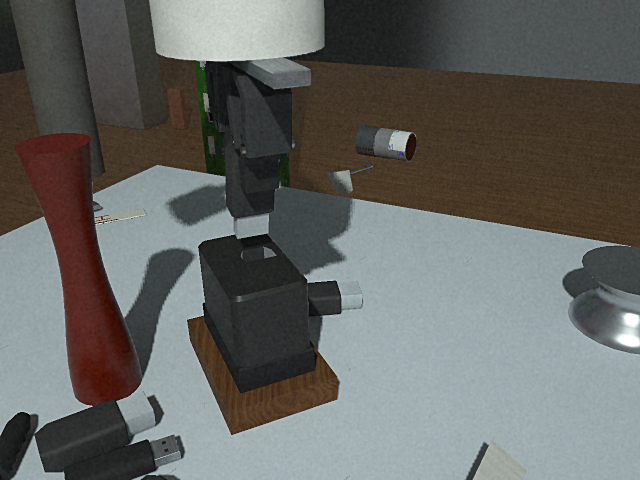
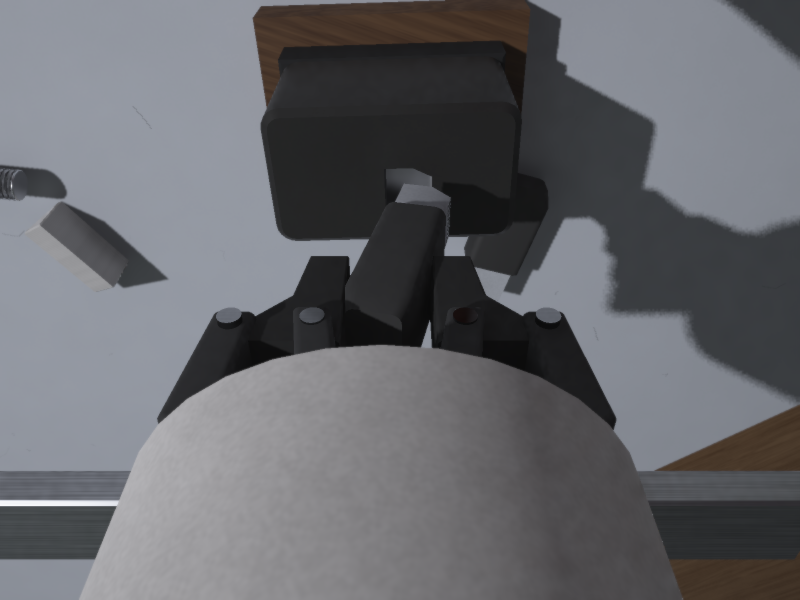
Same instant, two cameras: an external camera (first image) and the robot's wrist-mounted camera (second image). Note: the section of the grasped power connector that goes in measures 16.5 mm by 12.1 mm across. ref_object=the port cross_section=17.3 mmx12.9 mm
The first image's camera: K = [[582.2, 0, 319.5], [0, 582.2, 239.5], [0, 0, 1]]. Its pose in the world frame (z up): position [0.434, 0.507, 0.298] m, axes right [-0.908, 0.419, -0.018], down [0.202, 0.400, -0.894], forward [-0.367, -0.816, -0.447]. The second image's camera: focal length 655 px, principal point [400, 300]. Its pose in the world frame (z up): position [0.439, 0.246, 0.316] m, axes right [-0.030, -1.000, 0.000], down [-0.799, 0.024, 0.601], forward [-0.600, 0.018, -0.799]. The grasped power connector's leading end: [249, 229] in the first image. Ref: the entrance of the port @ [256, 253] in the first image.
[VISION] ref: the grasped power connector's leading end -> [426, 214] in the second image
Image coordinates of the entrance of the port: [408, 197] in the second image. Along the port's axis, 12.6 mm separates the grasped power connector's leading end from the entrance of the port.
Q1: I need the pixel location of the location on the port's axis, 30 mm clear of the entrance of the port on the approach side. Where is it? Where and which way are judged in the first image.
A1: [253, 201]

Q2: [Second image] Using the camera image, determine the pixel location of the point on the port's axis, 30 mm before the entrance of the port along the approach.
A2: [409, 257]

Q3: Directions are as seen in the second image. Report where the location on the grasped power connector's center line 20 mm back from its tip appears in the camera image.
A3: [409, 256]

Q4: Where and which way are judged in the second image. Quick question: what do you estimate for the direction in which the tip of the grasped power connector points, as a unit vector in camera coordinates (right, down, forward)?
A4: [0.23, -0.60, 0.77]

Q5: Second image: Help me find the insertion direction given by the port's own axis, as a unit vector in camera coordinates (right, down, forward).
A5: [0.00, -0.60, 0.80]

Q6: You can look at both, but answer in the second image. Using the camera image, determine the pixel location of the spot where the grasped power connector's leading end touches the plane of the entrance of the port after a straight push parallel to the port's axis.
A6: [425, 191]

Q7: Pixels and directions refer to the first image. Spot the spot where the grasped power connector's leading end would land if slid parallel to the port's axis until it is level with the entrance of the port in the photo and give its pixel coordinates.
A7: [251, 250]

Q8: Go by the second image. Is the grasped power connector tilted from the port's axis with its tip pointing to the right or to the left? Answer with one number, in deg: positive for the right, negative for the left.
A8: +13.5

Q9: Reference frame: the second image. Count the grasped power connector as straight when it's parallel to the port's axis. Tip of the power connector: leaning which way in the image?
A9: Right

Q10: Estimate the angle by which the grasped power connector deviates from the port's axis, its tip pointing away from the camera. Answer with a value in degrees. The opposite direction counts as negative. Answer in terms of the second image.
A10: -0.3

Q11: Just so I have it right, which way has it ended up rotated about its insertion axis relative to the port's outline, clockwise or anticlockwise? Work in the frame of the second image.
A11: Clockwise

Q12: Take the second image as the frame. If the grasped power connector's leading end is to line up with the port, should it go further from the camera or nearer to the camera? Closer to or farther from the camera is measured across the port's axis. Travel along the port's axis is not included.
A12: further

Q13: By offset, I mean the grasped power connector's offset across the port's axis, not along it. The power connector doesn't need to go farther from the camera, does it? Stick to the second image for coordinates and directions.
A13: Yes, it does.
